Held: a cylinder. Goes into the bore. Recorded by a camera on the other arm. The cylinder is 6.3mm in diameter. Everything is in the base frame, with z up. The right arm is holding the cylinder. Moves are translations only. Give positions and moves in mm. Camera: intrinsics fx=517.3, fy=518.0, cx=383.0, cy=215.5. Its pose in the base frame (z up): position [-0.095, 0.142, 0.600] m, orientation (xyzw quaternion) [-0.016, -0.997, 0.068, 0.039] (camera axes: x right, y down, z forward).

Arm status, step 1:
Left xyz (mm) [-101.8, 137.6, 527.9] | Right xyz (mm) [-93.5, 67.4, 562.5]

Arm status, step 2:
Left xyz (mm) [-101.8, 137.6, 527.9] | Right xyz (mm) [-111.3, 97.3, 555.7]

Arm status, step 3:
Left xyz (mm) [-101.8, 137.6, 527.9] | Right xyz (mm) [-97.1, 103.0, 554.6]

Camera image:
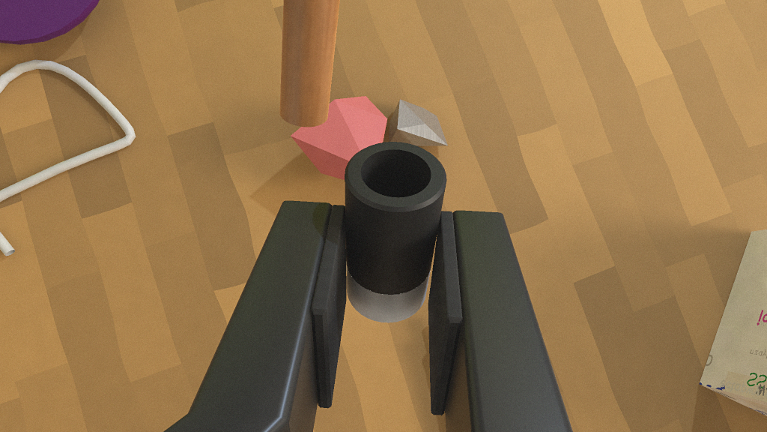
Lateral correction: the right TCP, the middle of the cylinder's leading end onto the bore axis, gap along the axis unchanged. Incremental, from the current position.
[-11.2, 8.9, 6.2]
